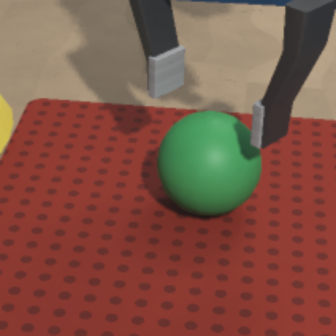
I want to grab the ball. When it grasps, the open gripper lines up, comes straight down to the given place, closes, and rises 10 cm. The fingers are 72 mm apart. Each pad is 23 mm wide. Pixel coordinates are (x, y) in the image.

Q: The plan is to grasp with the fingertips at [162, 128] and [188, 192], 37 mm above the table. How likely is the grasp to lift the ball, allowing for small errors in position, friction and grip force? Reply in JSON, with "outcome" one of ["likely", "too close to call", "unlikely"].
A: {"outcome": "likely"}
